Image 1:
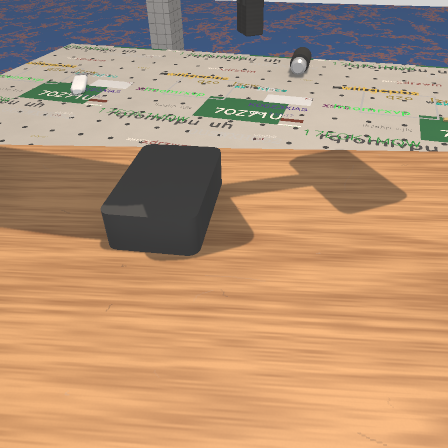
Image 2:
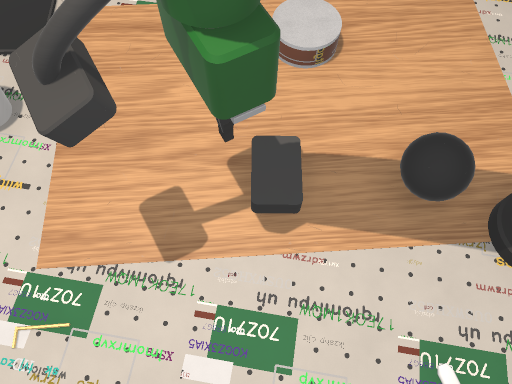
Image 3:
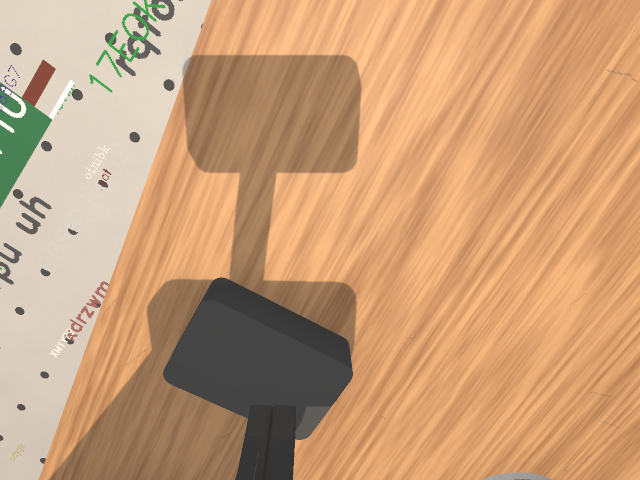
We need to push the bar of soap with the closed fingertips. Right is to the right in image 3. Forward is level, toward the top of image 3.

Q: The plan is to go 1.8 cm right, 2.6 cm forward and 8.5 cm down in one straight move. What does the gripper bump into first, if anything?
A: Nothing
